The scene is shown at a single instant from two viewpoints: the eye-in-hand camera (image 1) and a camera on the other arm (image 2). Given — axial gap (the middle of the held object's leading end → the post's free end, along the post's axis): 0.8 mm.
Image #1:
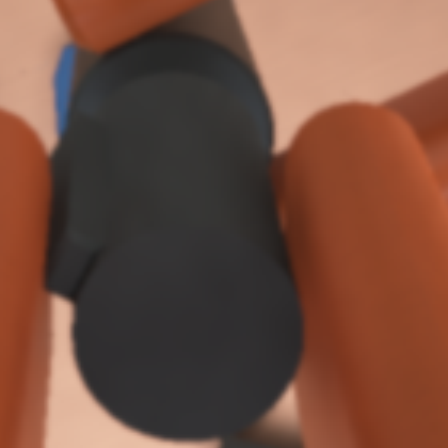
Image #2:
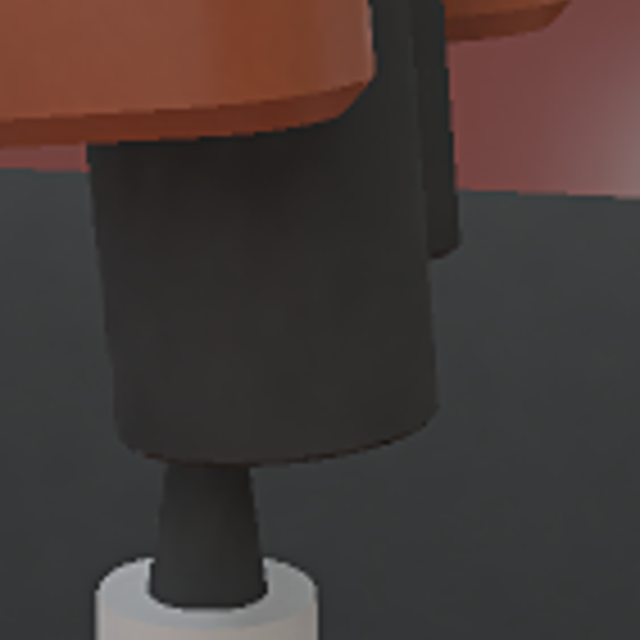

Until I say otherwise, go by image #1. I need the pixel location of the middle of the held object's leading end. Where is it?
(172, 159)

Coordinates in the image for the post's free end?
(176, 197)

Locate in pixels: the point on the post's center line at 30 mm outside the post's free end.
(192, 343)

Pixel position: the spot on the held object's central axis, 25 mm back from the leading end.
(185, 307)

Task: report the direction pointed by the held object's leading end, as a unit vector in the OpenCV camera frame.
[-0.01, -0.18, 0.98]

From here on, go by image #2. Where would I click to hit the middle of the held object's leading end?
(277, 422)

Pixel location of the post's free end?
(207, 433)

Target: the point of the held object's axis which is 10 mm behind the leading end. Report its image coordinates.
(256, 193)

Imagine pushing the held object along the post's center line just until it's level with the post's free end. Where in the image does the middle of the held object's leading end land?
(277, 440)

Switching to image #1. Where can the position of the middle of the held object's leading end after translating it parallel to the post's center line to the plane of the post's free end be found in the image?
(171, 156)

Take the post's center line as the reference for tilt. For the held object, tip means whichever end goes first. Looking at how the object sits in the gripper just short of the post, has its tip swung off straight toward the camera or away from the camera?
Its tip has swung 6° toward the camera.

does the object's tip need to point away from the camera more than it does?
yes

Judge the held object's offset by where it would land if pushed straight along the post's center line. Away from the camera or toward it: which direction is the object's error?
Toward the camera.

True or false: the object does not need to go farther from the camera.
False

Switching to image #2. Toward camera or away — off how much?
1.0 mm toward the camera.
